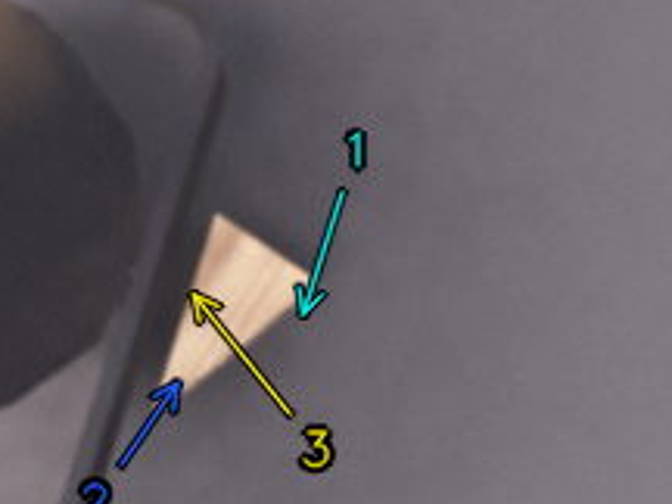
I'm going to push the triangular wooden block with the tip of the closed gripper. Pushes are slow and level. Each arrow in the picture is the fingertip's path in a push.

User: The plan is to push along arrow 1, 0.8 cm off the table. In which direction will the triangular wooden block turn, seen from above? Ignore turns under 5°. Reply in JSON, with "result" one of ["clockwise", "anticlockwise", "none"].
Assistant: {"result": "clockwise"}
